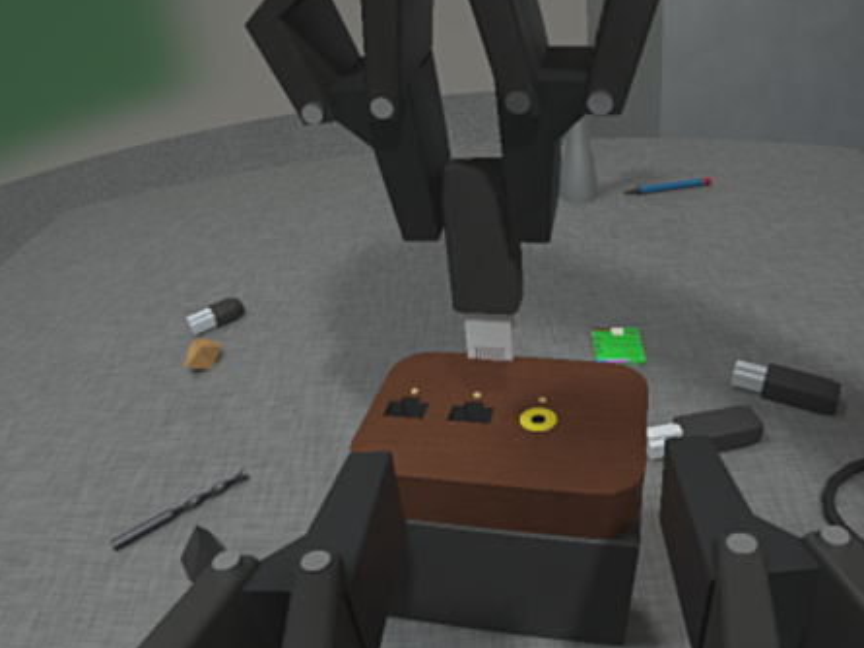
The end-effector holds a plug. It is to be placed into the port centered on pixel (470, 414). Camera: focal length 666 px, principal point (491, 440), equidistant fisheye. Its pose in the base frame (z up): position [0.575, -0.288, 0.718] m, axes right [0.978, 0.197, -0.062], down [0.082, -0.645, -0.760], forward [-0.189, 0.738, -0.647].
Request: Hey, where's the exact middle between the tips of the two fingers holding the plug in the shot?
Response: (482, 216)

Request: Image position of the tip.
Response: (492, 352)

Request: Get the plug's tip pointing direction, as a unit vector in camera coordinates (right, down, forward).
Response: [0.06, 0.75, 0.65]

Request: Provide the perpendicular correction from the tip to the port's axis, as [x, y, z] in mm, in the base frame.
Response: [-7.1, -2.0, 0.0]

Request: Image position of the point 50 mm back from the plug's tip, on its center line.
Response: (478, 170)

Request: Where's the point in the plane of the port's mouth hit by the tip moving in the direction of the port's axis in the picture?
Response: (496, 411)

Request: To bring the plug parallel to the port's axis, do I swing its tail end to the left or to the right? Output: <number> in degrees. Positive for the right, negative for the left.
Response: 0

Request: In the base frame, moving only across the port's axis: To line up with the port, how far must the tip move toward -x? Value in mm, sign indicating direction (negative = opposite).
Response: +7

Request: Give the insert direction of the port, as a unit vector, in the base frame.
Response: [0.00, 0.00, -1.00]

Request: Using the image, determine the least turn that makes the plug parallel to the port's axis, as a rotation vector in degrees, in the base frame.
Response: [0, 0, 0]
